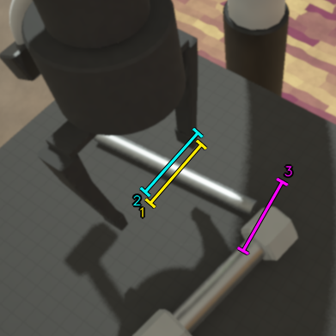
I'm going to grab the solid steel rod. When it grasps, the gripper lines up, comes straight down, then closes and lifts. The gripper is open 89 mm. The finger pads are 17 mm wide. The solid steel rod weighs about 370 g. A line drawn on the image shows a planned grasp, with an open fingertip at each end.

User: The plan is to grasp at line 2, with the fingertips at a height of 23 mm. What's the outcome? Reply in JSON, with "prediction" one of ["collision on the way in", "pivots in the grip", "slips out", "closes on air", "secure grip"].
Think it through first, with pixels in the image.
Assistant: Open fingertips: (145, 191) and (197, 132)
Way in: clear.
Between the pads: nothing. They close 5 mm short of it.
Answer: {"prediction": "closes on air"}
